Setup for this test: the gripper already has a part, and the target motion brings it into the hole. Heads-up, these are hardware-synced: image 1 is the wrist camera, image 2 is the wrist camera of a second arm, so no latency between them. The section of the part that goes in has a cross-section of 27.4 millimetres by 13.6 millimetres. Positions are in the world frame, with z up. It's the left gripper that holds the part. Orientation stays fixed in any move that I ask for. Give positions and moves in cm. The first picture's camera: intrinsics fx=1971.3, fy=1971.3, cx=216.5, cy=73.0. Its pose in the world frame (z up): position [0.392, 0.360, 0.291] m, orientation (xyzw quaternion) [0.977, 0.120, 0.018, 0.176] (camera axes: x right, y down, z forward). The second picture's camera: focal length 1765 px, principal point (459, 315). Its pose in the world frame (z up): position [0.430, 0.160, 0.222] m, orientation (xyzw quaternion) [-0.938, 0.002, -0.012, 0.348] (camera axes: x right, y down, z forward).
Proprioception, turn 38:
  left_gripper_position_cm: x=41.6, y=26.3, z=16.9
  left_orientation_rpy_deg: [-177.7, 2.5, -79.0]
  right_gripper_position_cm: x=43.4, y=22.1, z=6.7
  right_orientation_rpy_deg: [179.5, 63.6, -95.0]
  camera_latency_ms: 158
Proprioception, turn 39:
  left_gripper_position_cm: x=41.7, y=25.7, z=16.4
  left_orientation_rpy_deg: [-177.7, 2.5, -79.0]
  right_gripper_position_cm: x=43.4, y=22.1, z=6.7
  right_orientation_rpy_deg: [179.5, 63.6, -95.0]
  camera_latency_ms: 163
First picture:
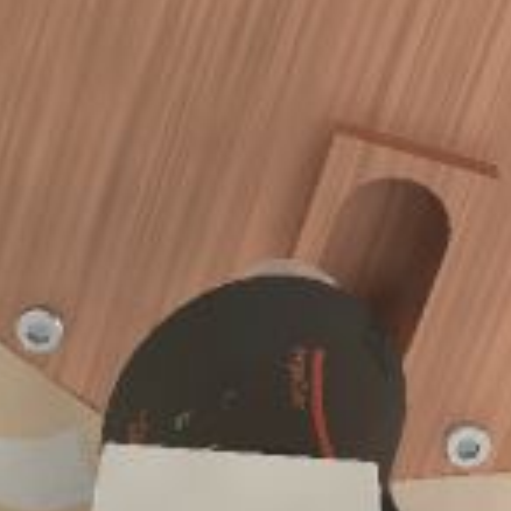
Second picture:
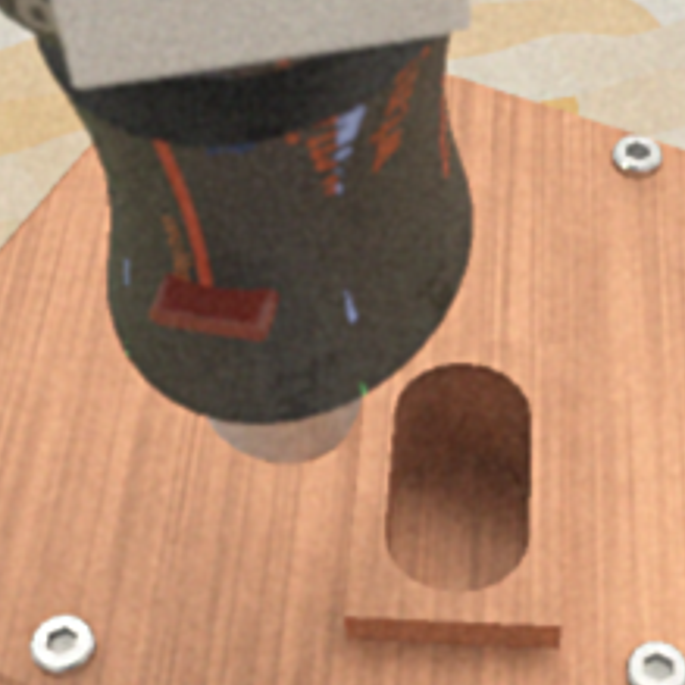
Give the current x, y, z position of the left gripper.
x=41.7, y=25.7, z=16.4
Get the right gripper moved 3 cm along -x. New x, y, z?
x=40.4, y=22.1, z=6.7
